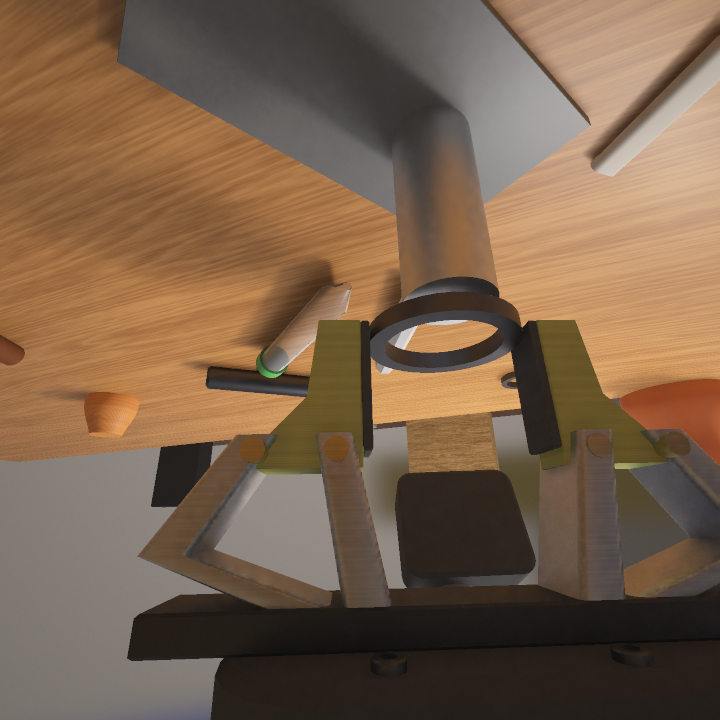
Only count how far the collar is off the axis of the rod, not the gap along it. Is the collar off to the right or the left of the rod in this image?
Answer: The left
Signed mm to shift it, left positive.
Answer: -2.6 mm
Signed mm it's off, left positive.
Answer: 2.6 mm
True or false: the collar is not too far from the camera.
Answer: False
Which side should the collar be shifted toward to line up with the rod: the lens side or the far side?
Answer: the lens side
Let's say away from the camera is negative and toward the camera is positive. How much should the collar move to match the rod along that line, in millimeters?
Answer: +9.3 mm
